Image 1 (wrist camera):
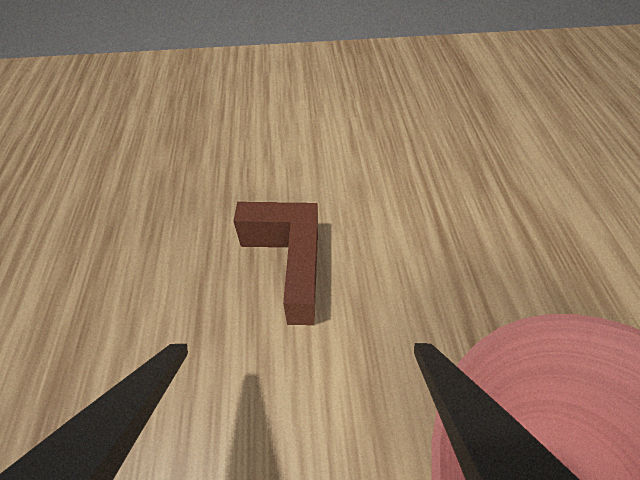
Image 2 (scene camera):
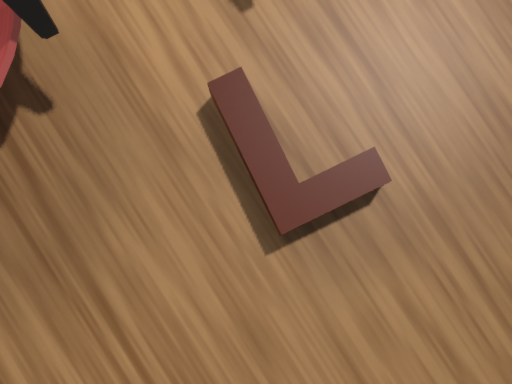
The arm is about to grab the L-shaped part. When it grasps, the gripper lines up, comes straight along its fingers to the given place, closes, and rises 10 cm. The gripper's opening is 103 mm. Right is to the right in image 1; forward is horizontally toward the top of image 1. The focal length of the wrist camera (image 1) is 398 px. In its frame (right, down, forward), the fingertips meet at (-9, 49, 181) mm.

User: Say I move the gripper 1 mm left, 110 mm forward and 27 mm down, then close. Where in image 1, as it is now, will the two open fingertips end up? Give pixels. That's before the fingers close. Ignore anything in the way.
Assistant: (228, 204) and (381, 203)

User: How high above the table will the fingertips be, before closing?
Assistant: 39 mm

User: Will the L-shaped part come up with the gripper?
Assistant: No.
